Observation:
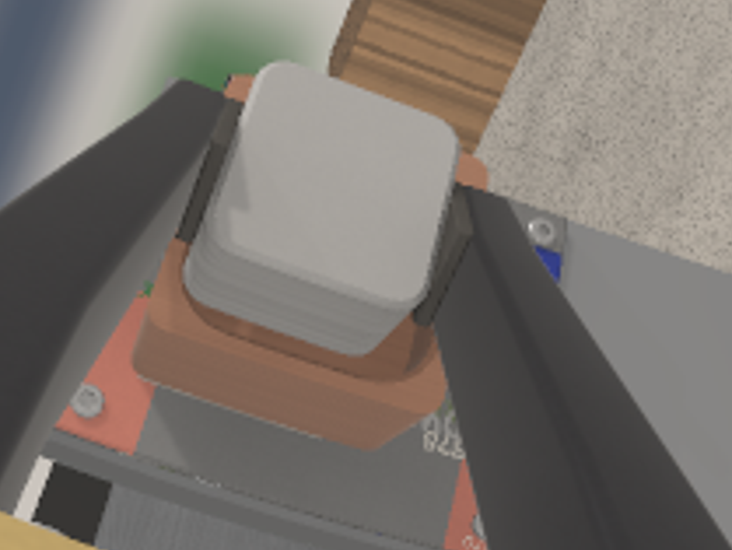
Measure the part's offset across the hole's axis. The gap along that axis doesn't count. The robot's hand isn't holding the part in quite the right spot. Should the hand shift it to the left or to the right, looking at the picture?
It should shift it to the right.
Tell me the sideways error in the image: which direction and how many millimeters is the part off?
Left, 4.3 mm
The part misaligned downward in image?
Yes
